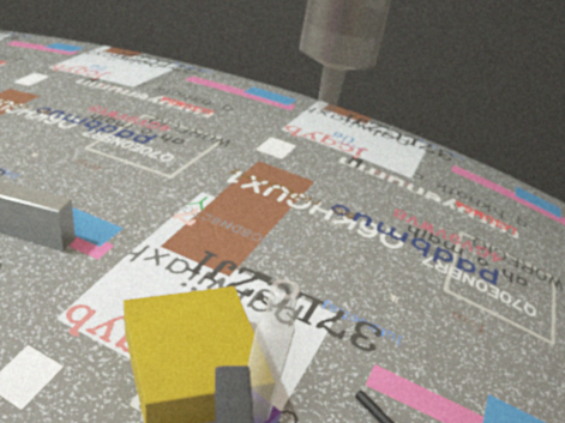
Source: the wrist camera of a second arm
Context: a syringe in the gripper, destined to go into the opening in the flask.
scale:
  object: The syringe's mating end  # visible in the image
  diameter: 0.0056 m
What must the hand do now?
Move the syringe 1 mm right. Then guide it straight in.
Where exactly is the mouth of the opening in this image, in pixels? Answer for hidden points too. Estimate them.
(286, 288)
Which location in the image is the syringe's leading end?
(325, 109)
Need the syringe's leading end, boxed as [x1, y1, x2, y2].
[317, 106, 334, 112]
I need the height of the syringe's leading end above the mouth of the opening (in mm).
63
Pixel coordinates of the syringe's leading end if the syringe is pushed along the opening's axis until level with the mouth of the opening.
(284, 287)
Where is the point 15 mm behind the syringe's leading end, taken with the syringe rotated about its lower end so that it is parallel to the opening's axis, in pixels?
(337, 56)
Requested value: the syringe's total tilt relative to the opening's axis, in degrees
1
